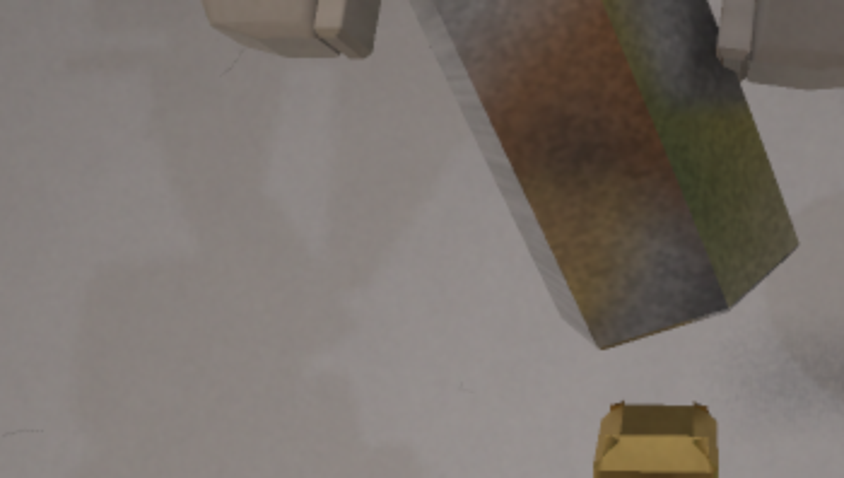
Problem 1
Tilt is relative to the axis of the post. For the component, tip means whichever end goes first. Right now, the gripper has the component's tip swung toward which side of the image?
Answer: Right

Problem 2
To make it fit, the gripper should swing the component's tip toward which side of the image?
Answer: Left

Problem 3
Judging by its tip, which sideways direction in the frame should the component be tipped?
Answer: Left

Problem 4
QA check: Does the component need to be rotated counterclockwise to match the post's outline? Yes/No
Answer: No

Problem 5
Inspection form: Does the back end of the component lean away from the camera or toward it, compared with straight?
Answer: The back end leans 2° toward the camera.

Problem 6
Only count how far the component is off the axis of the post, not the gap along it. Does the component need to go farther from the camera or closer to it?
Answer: Closer to the camera, by 3.3 mm.

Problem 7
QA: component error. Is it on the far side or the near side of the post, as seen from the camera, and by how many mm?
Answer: Far side, 3.3 mm

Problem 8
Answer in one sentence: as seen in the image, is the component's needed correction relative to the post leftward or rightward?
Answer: Its needed correction is leftward.
